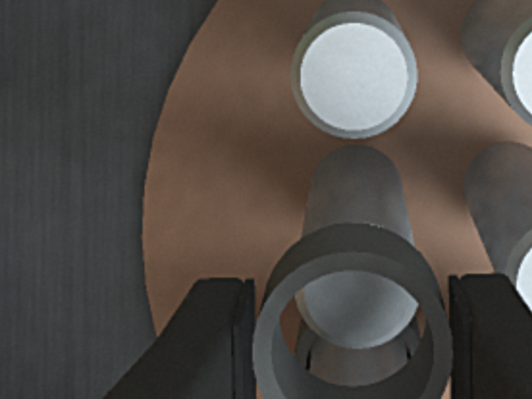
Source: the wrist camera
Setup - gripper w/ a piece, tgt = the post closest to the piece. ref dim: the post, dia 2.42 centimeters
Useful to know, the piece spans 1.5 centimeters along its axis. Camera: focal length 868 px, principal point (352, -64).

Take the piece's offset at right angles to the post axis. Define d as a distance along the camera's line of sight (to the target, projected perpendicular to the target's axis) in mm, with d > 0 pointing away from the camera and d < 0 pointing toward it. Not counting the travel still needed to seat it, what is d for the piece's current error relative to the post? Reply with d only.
0.7
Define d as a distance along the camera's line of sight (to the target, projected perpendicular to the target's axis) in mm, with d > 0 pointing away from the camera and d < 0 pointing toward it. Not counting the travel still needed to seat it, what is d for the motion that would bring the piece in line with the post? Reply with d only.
-0.7
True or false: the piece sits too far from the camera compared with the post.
True
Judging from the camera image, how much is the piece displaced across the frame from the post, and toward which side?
0.9 mm toward the left
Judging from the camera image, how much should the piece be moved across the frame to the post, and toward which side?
0.9 mm toward the right
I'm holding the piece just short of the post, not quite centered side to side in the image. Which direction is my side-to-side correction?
Rightward.
